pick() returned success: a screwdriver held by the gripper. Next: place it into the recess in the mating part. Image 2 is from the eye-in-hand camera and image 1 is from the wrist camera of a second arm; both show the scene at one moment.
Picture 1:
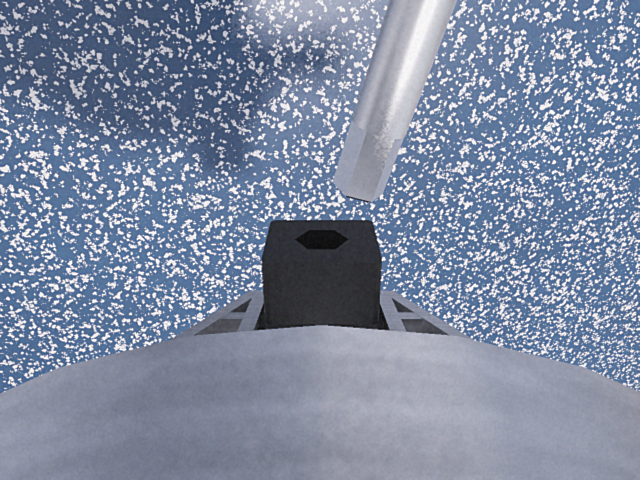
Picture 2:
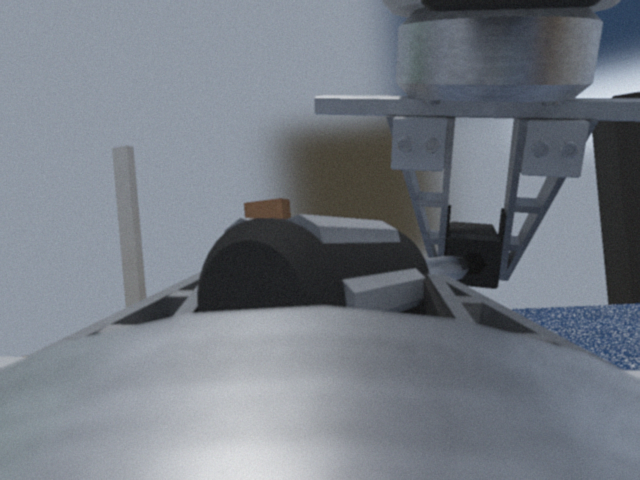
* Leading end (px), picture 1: x=356, y=190
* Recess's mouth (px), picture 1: x=321, y=239
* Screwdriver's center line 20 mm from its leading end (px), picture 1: x=404, y=51
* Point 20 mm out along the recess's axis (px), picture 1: x=321, y=103
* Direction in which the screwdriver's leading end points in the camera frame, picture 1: [-0.26, 0.81, 0.53]
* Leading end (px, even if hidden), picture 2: x=457, y=267
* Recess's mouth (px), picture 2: x=473, y=263
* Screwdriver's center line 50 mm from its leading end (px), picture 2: x=401, y=277
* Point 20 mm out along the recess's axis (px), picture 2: x=475, y=278
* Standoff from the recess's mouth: 7.7 mm
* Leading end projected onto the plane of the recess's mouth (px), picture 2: x=457, y=261
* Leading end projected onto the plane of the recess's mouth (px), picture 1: x=355, y=239
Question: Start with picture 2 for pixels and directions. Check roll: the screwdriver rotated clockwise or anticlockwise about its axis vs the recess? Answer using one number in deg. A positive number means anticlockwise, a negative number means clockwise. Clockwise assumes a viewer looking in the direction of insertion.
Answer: 0
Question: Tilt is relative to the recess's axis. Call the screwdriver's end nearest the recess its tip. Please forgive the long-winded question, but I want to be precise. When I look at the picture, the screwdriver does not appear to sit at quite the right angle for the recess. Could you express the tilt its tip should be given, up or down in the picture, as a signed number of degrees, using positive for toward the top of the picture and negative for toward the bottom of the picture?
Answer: +9°
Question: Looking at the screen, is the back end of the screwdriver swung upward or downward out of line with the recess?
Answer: upward
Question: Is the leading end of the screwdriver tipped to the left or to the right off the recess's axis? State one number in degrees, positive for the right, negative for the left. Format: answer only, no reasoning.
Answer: 15
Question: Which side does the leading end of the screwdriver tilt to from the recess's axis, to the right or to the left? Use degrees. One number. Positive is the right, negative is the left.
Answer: 15
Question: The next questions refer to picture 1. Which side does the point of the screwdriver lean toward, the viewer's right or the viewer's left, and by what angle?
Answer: The viewer's left, 15°
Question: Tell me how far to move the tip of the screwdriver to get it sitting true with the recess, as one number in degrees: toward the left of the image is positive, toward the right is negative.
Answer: -15°
